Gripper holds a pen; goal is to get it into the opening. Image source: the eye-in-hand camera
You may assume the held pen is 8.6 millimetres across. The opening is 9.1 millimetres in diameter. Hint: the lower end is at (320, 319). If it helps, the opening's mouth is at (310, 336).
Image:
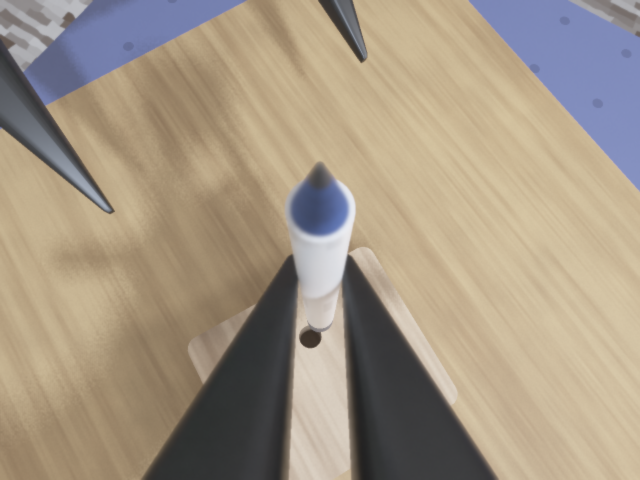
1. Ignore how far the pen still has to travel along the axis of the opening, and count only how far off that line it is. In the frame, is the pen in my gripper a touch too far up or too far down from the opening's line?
up
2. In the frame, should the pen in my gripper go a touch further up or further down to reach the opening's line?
down
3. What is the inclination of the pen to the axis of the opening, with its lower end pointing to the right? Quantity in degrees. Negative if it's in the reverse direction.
1
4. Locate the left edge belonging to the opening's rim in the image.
(298, 336)
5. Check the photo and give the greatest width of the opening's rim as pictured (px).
23 px
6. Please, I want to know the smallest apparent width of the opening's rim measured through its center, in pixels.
23 px
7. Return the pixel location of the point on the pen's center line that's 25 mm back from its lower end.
(320, 308)
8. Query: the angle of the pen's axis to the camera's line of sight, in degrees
7 degrees
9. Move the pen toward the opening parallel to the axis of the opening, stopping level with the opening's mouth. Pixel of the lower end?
(318, 329)
